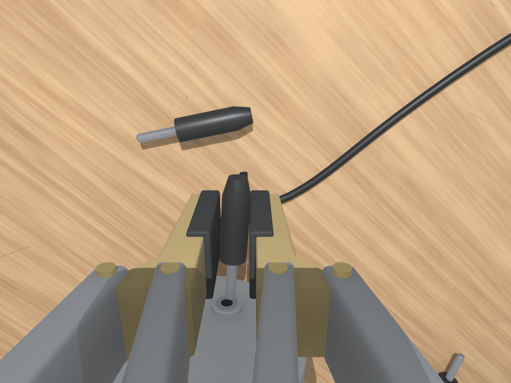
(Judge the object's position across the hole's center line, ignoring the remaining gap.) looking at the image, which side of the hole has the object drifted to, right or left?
right
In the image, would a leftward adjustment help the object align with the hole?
Yes
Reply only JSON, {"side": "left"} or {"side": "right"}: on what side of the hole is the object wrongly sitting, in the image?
{"side": "right"}
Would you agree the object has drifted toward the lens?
No
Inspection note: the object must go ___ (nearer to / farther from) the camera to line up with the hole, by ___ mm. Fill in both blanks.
Nearer to, 2.9 mm
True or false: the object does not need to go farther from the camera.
True
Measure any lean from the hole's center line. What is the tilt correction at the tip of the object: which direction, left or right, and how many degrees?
Right, 2°
